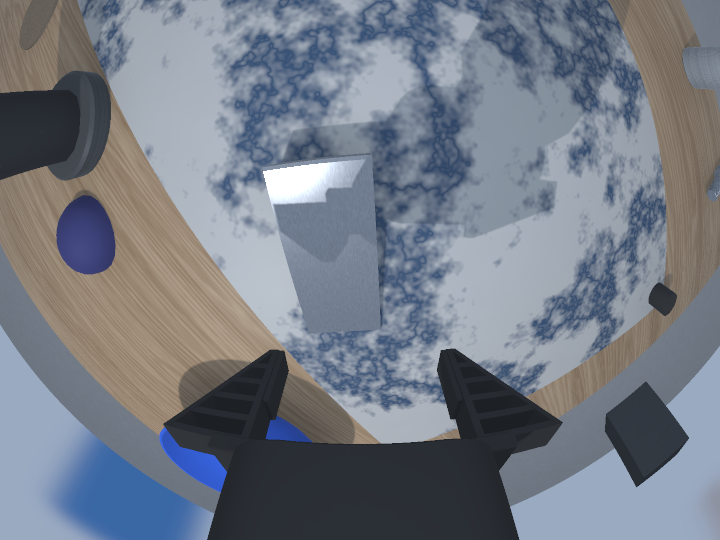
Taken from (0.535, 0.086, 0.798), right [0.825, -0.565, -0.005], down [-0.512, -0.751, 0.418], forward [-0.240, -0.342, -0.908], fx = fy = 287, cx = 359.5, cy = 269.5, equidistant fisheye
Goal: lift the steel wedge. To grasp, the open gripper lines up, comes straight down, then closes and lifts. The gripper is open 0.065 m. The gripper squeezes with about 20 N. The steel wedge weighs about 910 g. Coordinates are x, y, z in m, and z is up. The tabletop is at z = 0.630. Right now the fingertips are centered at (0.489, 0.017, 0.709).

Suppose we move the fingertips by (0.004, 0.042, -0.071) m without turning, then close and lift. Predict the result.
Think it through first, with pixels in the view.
Open fingertips: (273, 229) and (383, 227)
Their height above the table: 0.008 m
Way in: clear.
The fingers overlap it by 0.017 m from their tips.
Width at the pads: 0.052 m
Once gripped, the pads press on it head-on.
Weight: about 910 g
Center of mass: (330, 232), 0.002 m horizontally from the middle of where it's gripped
The pads can hold that.
Answer: It's held firmly, and lifts cleanly.

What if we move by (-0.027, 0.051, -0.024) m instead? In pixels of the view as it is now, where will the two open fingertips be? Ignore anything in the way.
(195, 279) and (320, 280)

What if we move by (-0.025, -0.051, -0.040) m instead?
(324, 382) and (424, 381)
